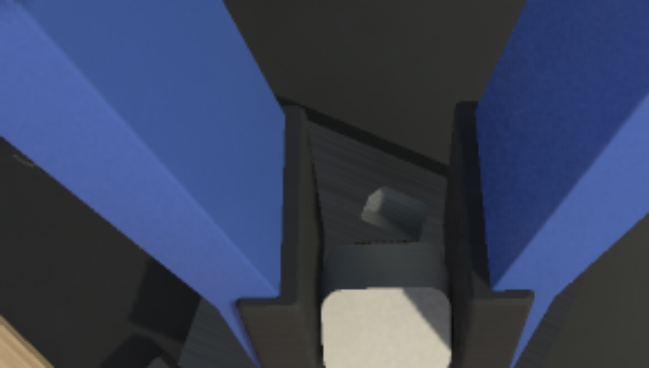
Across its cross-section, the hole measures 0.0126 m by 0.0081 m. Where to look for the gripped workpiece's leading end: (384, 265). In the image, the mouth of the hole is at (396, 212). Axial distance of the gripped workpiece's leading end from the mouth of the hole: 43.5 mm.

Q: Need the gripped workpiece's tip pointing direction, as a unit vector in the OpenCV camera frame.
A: [-0.02, -0.25, 0.97]
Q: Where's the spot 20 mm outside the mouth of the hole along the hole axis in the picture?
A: (389, 234)
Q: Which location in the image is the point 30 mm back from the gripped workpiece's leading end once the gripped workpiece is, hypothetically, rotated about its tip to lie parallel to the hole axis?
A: (365, 329)
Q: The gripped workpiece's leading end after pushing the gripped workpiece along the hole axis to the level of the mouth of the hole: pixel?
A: (400, 210)
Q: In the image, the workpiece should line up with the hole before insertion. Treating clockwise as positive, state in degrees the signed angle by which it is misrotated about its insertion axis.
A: -24°
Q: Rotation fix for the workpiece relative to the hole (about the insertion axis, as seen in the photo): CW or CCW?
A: CW
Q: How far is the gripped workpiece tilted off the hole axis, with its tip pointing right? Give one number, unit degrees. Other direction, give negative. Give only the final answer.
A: -5
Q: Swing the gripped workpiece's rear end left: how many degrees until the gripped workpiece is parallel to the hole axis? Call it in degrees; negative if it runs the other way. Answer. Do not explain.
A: 5
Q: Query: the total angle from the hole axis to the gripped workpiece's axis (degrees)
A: 5°
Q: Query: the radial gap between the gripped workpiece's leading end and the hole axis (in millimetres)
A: 1 mm
